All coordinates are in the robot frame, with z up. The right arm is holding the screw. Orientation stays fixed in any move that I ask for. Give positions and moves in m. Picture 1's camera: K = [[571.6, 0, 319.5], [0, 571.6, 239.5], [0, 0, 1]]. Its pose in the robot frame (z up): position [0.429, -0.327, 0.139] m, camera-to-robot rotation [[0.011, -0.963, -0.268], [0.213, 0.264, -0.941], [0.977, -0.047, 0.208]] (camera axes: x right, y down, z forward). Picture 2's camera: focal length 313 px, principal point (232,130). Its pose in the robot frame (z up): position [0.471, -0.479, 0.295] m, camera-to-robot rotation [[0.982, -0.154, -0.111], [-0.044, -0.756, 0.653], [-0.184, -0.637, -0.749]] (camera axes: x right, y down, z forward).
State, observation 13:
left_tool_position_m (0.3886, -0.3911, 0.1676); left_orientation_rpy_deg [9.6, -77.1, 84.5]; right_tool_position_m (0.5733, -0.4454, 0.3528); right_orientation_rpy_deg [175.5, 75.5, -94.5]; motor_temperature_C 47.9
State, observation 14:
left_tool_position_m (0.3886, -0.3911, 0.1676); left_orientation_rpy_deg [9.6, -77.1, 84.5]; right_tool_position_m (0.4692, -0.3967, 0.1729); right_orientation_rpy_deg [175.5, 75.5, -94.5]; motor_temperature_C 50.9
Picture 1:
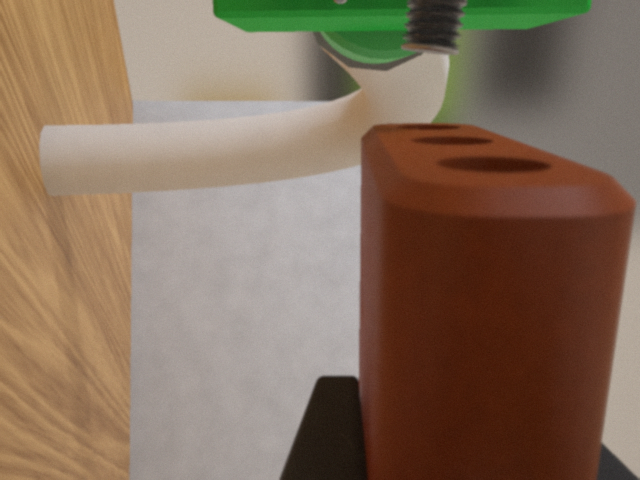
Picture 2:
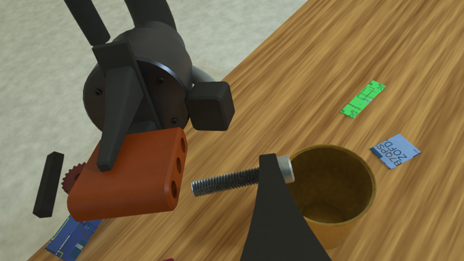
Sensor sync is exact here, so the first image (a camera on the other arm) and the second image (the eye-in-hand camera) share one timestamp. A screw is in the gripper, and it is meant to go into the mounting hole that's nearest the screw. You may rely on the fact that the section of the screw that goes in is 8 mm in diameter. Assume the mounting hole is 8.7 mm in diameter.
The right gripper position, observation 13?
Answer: (0.5733, -0.4454, 0.3528)
